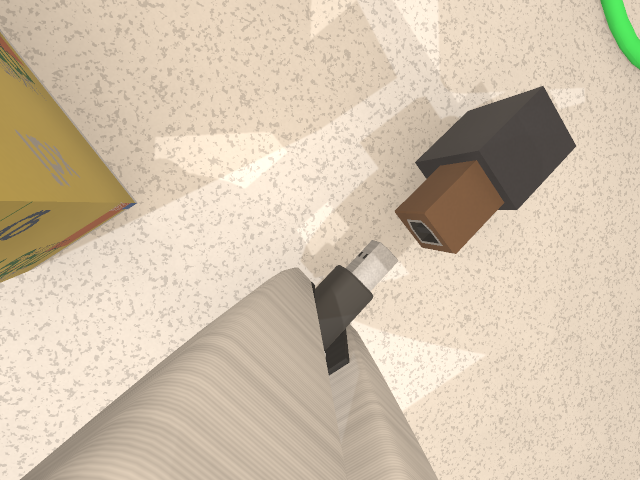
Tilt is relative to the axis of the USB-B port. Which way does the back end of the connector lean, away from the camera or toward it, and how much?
Away from the camera, 4 degrees.
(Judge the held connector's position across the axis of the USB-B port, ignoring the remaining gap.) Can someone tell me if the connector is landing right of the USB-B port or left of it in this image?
It's landing left of it.
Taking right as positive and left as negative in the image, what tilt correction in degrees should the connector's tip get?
2°
